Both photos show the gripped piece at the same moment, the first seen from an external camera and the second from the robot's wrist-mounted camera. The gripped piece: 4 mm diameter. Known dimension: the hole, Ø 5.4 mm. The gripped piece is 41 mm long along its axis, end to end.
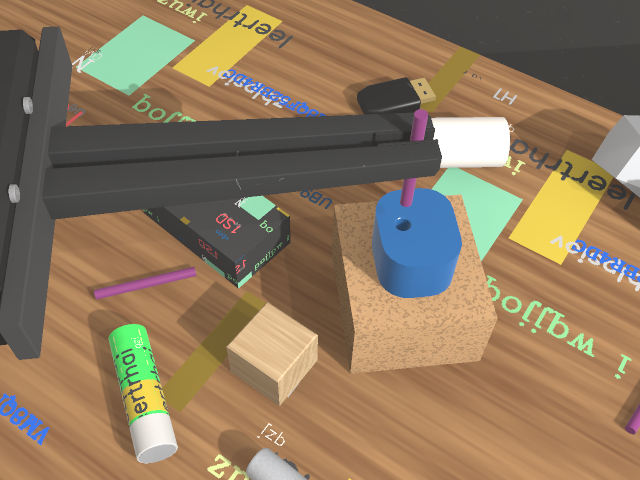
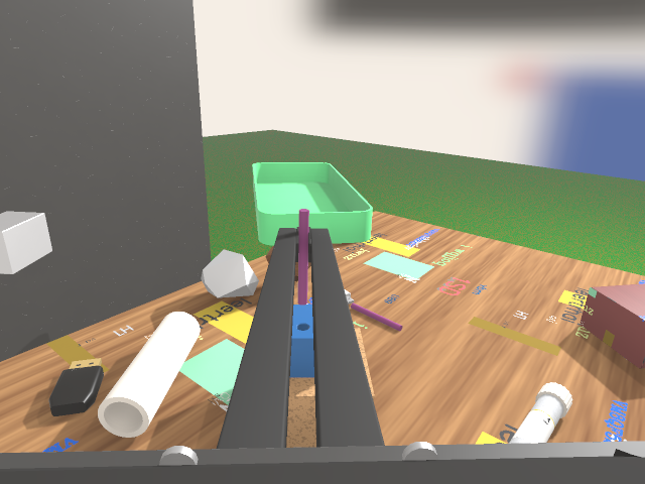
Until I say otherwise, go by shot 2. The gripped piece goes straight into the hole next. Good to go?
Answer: Yes. It's lined up and straight, so guide it straight in.
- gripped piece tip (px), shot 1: (405, 202)
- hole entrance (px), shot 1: (402, 224)
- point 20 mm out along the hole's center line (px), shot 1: (409, 187)
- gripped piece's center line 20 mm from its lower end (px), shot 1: (412, 162)
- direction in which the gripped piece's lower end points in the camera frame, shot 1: [-0.01, 0.58, 0.81]
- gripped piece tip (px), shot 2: (302, 302)
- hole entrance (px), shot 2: (303, 326)
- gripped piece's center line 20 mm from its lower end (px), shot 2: (303, 259)
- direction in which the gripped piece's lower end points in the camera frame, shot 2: [-0.04, 0.93, 0.35]
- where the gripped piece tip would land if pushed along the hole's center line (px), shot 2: (302, 326)
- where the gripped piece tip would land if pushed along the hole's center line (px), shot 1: (402, 223)
